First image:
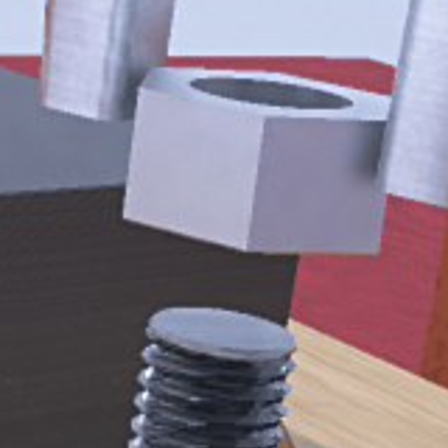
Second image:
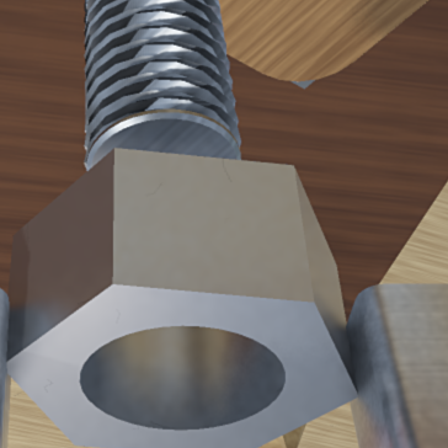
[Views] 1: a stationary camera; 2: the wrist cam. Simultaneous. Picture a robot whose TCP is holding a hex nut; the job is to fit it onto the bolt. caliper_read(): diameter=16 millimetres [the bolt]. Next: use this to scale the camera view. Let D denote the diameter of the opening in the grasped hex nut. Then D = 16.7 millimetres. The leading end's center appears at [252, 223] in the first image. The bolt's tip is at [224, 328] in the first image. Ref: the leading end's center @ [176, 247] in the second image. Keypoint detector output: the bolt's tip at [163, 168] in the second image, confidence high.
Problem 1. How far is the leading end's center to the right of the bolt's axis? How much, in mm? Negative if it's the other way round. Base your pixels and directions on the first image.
1

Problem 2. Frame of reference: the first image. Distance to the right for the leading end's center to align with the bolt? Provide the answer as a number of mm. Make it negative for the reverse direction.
-1

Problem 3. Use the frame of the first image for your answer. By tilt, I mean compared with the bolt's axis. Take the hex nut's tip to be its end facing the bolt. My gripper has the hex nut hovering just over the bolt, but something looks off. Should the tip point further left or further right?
Further left.

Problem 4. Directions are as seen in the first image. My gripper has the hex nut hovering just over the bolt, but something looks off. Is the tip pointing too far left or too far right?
Too far right.

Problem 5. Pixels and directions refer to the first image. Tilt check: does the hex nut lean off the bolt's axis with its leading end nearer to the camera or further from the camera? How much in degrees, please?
nearer, 1°

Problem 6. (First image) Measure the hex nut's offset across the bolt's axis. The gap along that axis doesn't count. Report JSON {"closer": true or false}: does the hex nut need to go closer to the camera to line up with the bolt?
{"closer": true}

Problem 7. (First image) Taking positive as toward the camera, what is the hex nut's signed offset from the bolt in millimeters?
-2 mm

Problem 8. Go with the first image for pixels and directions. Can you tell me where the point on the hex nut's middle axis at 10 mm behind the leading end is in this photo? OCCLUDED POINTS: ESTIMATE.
[265, 127]

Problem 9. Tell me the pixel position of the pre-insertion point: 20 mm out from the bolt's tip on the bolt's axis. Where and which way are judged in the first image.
[255, 140]

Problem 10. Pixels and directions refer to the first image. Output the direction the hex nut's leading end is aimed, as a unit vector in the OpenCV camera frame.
[-0.10, 0.97, 0.24]

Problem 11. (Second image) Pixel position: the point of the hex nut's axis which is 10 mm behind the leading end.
[180, 343]

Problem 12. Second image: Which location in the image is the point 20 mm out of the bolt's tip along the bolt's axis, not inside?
[177, 344]

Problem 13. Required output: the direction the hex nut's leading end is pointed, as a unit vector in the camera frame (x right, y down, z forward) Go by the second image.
[0.03, -0.73, 0.68]

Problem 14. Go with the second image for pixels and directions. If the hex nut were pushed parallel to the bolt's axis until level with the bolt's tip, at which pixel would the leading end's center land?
[168, 156]

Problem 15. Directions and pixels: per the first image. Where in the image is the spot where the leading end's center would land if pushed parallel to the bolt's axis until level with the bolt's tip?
[235, 326]

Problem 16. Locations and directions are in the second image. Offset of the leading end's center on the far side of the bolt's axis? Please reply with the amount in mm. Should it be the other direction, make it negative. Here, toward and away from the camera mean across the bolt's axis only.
-2

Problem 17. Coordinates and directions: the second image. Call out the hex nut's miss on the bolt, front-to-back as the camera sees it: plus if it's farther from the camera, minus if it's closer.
-2 mm
